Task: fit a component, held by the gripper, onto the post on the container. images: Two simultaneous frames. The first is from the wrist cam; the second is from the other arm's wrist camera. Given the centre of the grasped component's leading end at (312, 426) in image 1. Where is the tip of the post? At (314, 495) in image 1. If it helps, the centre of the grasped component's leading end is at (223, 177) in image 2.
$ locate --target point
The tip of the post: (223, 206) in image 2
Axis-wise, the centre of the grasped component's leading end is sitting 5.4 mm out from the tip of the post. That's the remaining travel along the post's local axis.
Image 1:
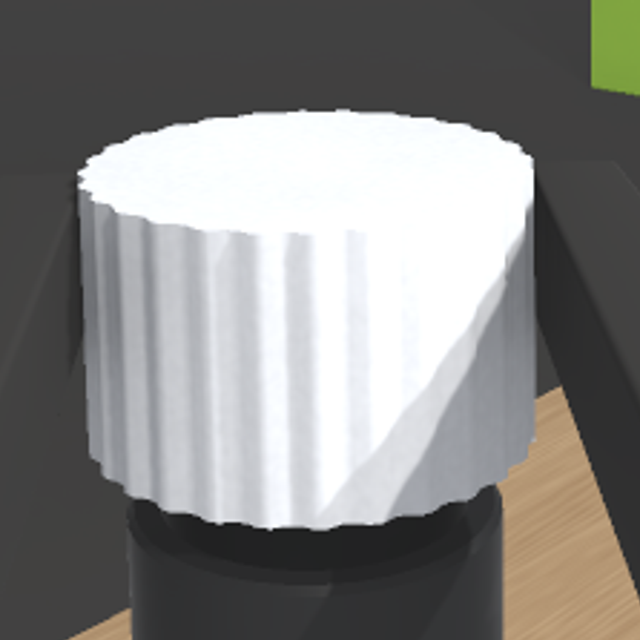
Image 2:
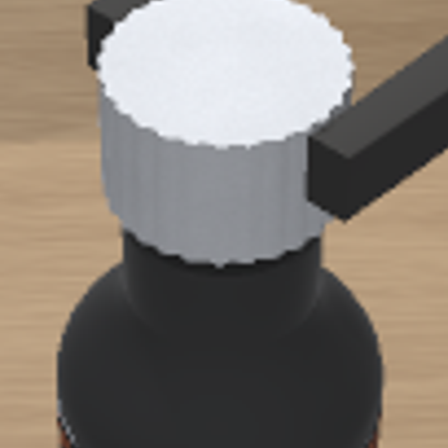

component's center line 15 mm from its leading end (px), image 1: (307, 231)
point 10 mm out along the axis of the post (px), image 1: (311, 367)
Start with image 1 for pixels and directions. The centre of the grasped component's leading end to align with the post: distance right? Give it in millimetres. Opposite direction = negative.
0
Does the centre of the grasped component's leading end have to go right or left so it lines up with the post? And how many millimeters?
0 mm
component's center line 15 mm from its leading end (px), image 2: (225, 92)
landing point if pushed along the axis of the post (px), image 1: (313, 494)
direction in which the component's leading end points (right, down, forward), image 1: [0.02, 0.99, 0.14]
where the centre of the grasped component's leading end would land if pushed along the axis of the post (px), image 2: (223, 207)
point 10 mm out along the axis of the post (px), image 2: (224, 151)
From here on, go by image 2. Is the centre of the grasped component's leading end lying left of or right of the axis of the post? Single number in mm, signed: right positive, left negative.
0
